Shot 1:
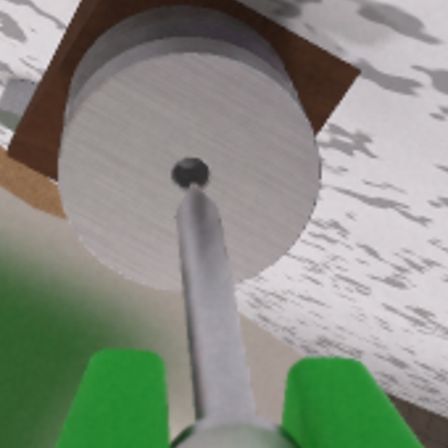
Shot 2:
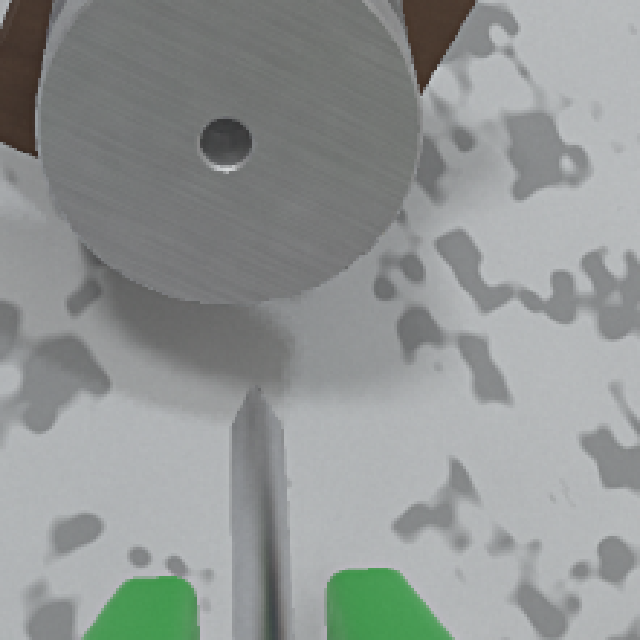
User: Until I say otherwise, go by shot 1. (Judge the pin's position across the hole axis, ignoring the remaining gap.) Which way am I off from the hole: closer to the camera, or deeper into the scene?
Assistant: Closer to the camera.
